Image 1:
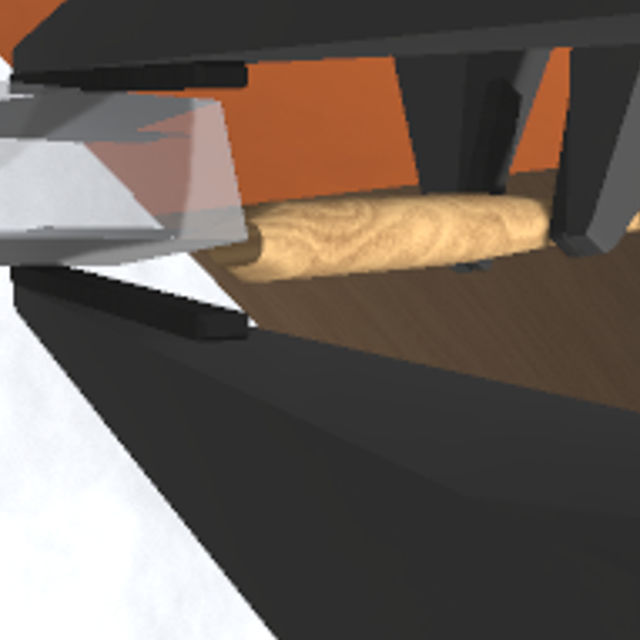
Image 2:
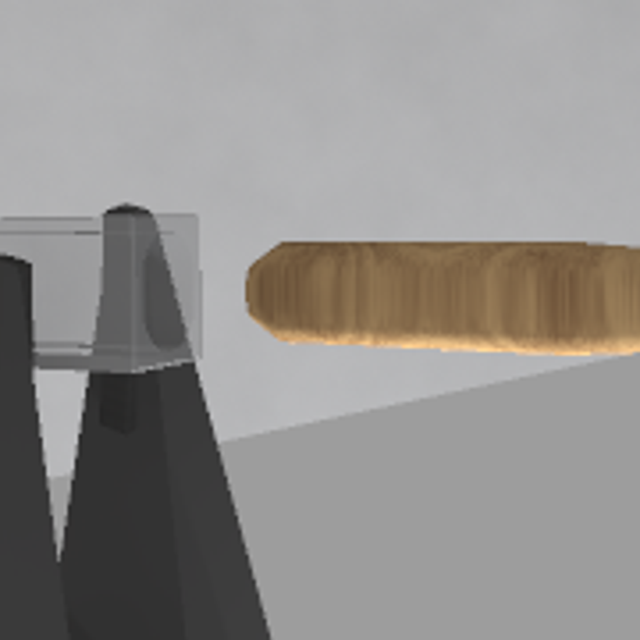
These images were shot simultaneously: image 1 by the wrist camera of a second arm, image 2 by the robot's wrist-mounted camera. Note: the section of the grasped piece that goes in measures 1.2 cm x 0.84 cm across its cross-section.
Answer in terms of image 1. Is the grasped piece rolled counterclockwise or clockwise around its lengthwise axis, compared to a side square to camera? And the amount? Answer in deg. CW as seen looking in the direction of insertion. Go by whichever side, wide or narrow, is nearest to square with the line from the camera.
clockwise, 6 degrees
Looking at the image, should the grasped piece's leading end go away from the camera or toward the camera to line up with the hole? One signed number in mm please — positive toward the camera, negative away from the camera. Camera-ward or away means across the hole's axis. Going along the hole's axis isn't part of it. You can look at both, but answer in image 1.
-1.5
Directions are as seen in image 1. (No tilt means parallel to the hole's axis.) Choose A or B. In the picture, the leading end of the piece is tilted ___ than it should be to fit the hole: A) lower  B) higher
A
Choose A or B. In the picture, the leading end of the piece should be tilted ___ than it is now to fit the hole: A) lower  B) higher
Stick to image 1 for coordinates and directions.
B
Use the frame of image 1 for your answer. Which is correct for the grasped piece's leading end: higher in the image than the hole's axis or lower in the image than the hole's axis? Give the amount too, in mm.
lower, 5.9 mm
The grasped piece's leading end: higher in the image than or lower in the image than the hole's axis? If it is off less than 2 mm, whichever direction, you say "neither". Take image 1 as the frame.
lower
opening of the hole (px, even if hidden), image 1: (166, 187)
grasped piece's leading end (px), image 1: (234, 243)
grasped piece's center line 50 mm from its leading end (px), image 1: (500, 226)
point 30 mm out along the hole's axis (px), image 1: (347, 194)
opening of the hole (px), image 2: (169, 290)
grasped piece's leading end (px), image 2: (257, 291)
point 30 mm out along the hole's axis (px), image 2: (402, 294)
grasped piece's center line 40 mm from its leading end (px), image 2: (580, 298)
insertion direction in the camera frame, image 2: [-0.91, 0.02, 0.42]
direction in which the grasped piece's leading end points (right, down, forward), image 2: [-0.89, 0.01, 0.46]
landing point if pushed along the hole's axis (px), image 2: (196, 290)
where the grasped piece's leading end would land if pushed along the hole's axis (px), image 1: (178, 243)
